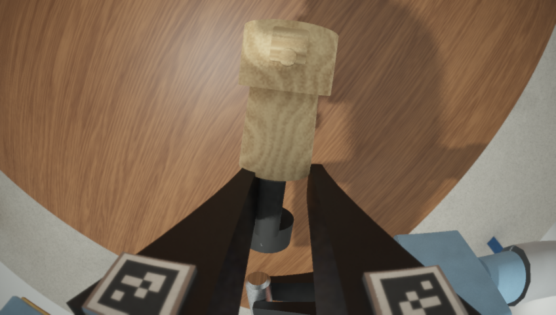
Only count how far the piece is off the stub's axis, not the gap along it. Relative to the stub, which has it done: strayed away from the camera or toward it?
away
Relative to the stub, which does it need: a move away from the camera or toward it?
toward
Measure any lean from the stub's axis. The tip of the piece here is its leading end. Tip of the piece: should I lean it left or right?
Right.
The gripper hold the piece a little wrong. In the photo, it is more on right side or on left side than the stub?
Right side
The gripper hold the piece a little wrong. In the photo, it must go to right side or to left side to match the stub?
Left side
